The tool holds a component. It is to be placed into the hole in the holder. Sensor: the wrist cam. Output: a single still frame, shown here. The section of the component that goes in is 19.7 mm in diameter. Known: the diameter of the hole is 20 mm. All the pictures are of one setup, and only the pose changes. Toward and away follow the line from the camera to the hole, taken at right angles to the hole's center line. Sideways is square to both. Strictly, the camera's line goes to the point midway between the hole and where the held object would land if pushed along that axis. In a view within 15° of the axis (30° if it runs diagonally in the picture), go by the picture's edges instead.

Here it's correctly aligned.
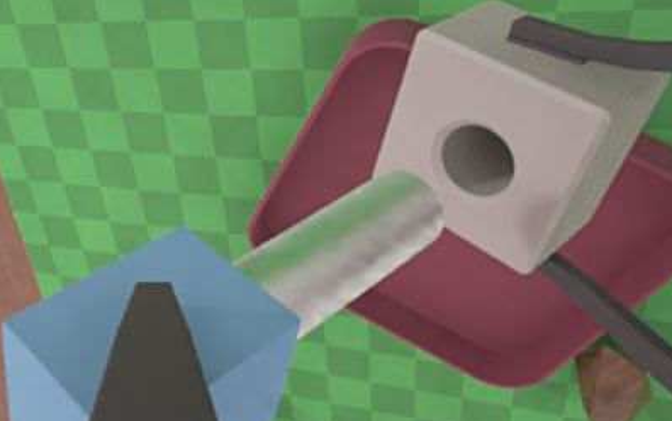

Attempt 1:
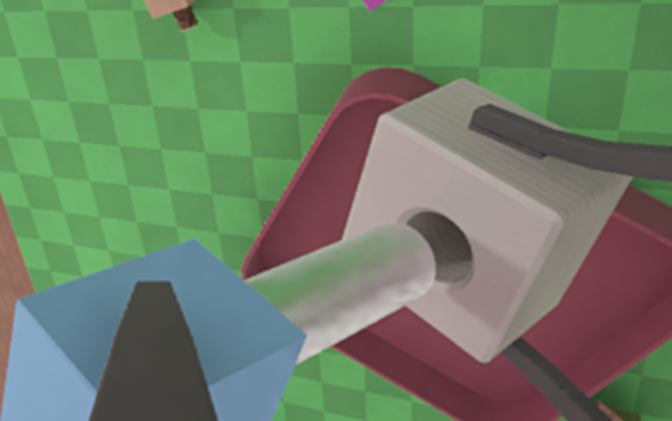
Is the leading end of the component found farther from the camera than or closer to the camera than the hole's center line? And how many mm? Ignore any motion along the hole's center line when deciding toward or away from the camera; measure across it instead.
Closer, 2 mm
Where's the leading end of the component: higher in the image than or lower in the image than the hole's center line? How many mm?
Higher, 2 mm
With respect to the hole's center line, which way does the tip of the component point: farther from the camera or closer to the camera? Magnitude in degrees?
Farther, 9°
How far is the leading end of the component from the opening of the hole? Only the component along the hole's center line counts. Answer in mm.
13 mm

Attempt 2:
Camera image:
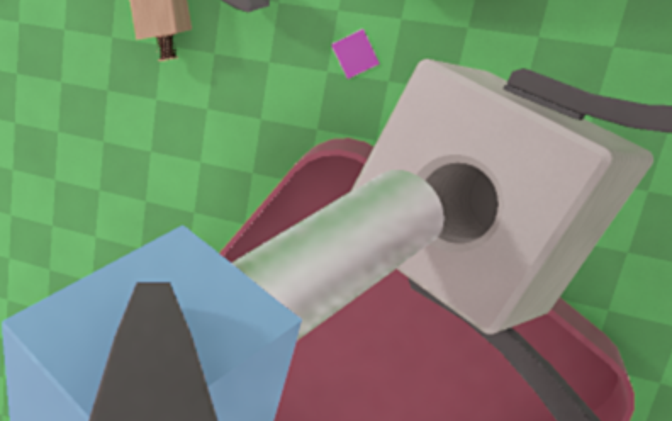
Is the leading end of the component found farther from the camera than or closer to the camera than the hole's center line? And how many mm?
Farther, 5 mm
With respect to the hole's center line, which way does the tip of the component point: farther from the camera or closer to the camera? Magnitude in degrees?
Closer, 10°
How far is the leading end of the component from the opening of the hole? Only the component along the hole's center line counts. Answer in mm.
13 mm

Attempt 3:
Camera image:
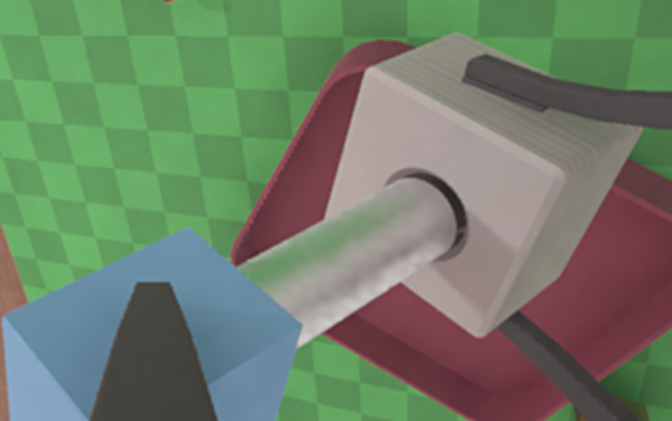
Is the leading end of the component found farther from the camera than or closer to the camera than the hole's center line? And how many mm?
0 mm
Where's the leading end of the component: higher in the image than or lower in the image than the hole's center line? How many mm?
0 mm
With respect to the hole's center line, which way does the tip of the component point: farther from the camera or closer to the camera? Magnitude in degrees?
0°
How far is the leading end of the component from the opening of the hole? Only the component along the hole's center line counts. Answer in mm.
1 mm
